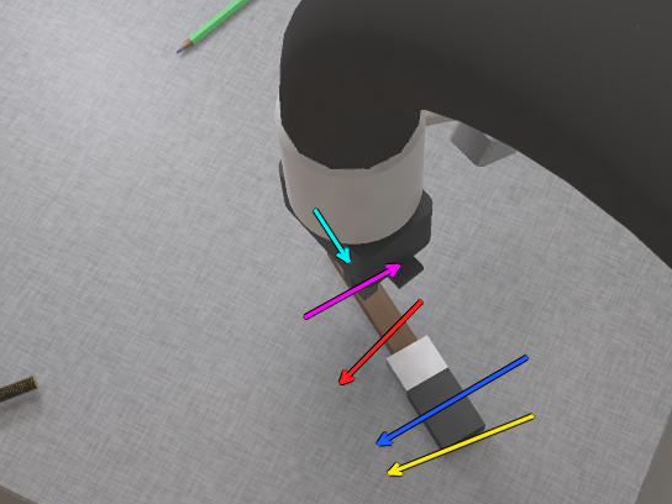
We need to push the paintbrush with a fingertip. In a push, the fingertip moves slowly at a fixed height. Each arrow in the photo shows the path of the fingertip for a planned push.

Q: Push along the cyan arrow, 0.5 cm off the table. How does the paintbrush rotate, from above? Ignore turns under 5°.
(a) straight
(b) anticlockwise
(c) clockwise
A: a
